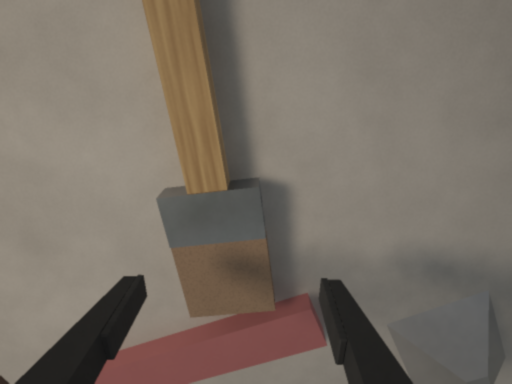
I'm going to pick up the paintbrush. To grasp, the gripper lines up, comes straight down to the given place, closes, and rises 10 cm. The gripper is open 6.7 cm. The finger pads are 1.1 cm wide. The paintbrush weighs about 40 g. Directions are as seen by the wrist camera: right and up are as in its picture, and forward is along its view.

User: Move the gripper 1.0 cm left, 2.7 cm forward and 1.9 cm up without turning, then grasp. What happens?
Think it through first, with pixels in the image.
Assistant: Open fingertips: (147, 227) and (286, 229)
Their height above the table: 0.8 cm
Way in: clear.
The fingers overlap it by 0.5 cm from their tips.
Width at the pads: 4.7 cm
Once gripped, the pads press on it about 5° from head-on.
Weight: about 40 g
Center of mass: (212, 202), 1.4 cm horizontally from the middle of where it's gripped
The pads can hold that.
Answer: It's held firmly, and lifts cleanly.

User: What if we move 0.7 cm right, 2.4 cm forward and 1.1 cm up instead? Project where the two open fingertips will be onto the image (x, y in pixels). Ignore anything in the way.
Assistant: (180, 246) and (323, 248)

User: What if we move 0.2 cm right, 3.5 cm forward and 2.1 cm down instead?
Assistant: (176, 303) and (307, 306)

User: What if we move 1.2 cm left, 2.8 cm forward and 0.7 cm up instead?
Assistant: (144, 251) and (282, 254)

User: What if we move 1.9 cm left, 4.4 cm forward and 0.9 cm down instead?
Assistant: (143, 274) and (266, 276)

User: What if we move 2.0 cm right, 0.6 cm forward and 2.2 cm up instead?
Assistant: (199, 225) and (364, 227)

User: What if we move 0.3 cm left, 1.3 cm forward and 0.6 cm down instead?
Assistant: (151, 288) and (305, 290)

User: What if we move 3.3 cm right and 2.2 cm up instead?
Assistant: (232, 227) and (406, 229)

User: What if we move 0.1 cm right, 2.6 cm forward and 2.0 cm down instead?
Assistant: (169, 307) and (308, 310)
